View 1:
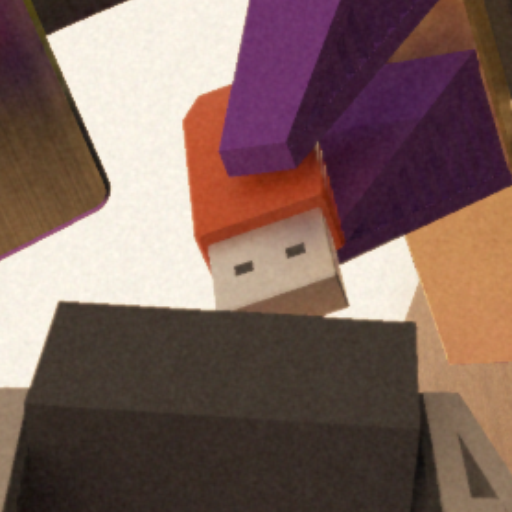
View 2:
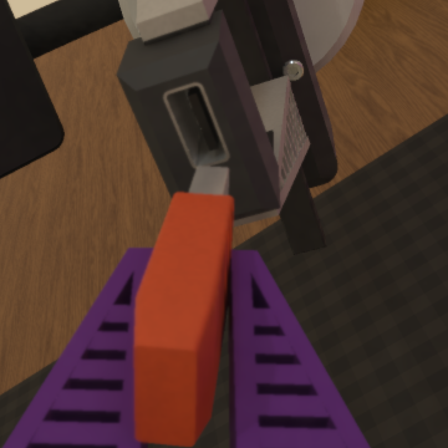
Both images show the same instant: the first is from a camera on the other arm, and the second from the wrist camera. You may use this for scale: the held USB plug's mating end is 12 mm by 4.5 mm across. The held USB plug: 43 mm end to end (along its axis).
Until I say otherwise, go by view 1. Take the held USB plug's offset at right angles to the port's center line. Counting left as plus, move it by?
7 mm
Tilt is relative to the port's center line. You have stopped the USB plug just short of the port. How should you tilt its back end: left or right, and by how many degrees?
Right, 9°
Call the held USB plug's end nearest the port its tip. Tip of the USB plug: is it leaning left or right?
Right.
